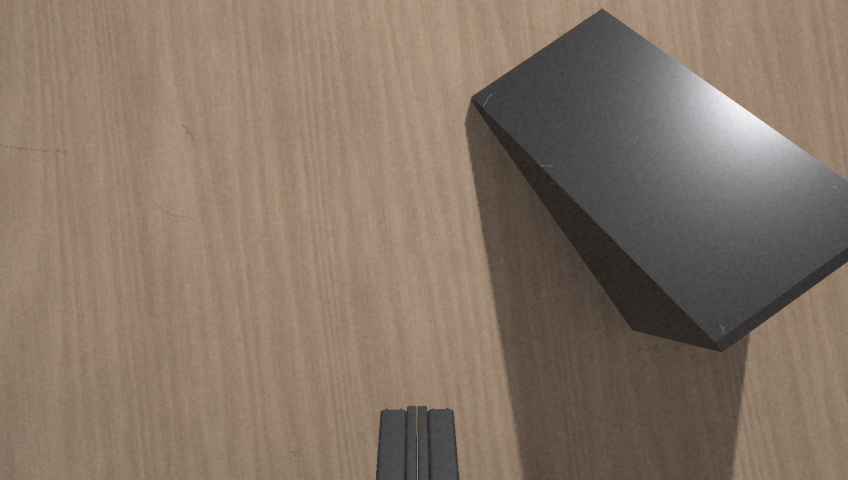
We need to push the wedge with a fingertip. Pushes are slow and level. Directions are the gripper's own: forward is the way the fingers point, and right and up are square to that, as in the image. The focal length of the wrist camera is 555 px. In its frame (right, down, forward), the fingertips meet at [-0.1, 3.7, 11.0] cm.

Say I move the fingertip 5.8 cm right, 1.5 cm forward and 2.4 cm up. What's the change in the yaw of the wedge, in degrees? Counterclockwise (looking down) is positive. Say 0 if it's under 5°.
23

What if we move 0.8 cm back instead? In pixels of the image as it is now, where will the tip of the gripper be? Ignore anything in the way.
[417, 458]

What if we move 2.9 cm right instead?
[563, 425]
